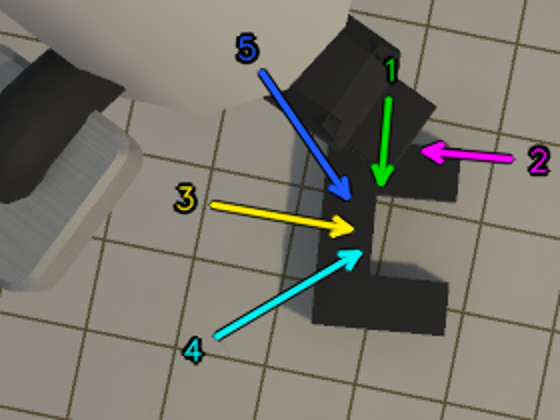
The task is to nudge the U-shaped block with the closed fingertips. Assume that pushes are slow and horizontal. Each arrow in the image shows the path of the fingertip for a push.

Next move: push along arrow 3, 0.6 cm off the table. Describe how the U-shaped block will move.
It slides along with almost no turn.
